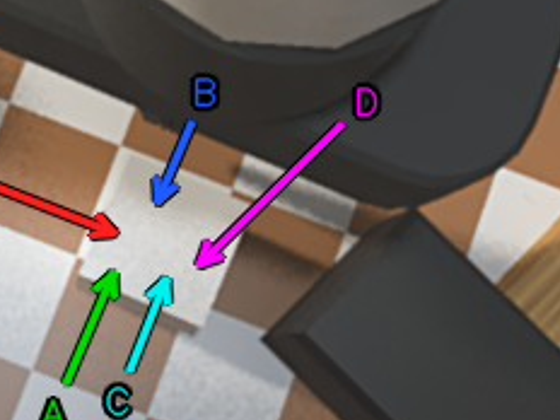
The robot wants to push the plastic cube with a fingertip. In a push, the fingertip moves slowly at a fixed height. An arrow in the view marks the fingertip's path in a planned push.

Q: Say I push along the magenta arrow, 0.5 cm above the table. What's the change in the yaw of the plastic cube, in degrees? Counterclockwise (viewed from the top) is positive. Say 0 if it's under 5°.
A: -22
